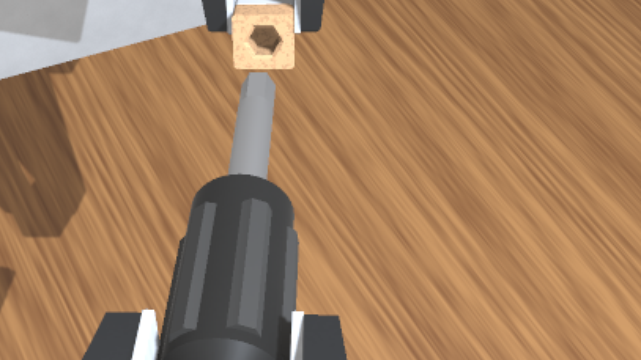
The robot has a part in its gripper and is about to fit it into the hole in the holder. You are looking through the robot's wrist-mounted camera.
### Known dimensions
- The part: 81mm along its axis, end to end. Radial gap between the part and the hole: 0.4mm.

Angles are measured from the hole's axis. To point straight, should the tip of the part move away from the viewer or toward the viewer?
away
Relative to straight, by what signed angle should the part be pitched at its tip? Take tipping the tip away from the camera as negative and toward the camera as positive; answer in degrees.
-13°
